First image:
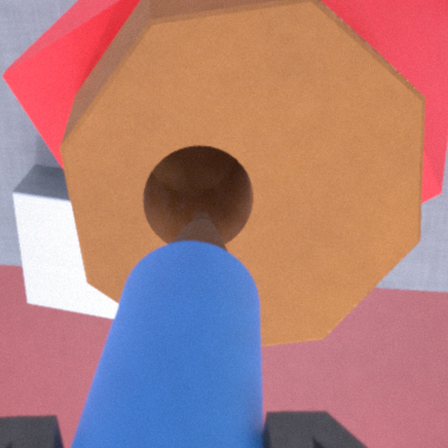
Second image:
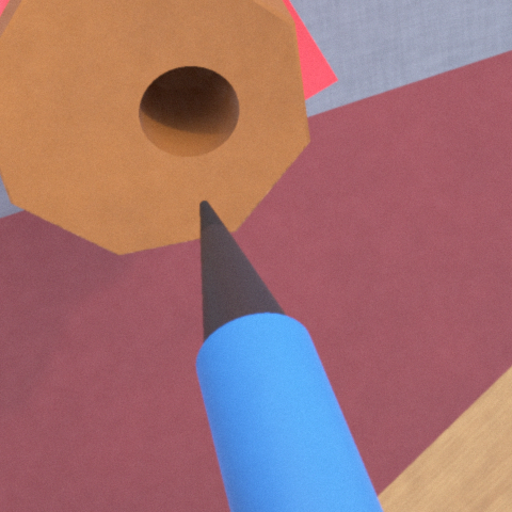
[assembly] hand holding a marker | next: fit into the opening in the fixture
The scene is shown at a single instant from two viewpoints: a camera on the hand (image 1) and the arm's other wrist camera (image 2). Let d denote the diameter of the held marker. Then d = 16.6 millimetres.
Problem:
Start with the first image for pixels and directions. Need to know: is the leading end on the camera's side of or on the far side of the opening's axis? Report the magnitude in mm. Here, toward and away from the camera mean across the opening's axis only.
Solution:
Camera's side, 6.2 mm

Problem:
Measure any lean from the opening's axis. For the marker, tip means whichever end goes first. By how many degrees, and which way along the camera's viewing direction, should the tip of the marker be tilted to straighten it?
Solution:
5° toward the camera

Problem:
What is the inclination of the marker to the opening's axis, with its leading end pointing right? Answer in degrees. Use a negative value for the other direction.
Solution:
5

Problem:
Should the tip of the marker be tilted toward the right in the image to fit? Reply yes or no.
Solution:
no

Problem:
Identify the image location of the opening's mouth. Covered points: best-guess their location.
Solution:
(198, 200)

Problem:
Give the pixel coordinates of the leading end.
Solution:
(203, 216)

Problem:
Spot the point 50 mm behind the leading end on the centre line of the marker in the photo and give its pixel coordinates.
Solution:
(182, 358)

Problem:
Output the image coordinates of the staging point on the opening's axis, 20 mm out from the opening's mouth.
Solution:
(203, 243)

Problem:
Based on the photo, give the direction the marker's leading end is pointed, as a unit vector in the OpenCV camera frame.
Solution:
[0.09, -0.49, 0.87]

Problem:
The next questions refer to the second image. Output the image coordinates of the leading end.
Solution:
(204, 204)

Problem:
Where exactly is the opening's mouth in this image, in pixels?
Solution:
(189, 112)

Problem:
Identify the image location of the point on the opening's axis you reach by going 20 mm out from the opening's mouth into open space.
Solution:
(198, 162)

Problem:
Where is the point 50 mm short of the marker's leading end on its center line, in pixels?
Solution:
(281, 438)

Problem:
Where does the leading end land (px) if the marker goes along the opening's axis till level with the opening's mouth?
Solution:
(192, 139)

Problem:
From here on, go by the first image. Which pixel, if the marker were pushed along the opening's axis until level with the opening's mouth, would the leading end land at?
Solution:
(196, 167)

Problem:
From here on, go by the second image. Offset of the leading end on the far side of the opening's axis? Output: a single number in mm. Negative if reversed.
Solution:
6.2

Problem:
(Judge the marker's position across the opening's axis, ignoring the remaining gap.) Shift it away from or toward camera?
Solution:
Toward
